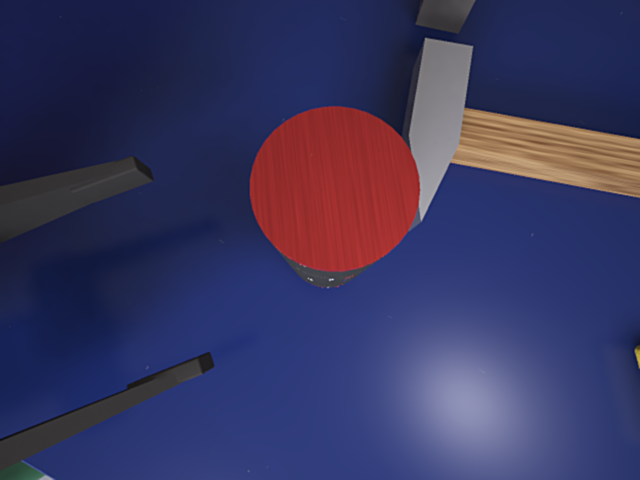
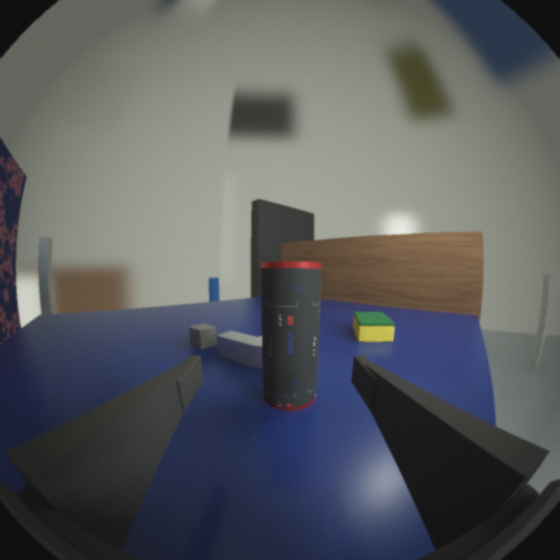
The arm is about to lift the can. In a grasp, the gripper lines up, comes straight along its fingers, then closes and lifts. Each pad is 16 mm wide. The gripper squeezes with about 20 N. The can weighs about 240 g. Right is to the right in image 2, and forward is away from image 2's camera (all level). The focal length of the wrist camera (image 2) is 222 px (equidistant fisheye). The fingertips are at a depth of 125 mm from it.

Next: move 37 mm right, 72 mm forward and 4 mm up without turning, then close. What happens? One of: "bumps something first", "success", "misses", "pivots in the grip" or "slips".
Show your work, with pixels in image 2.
Open fingertips: [268, 332] and [366, 330]
Their height above the table: 71 mm
Way in: a finger hits the can at [267, 327].
Answer: bumps something first

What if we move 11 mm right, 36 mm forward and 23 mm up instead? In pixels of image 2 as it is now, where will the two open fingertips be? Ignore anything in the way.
[229, 321] and [353, 320]

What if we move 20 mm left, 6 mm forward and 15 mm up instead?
[174, 341] and [320, 345]

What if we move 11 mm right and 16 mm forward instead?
[224, 360] and [359, 358]

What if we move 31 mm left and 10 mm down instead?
[161, 376] and [301, 385]
